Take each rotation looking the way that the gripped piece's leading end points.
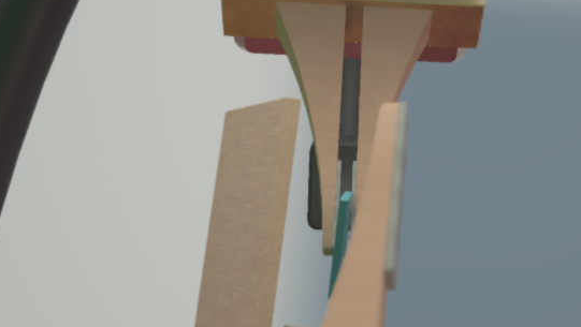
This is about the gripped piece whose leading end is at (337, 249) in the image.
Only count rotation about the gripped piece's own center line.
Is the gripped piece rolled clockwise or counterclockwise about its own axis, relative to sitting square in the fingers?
counterclockwise
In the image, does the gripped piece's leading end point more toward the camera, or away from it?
toward
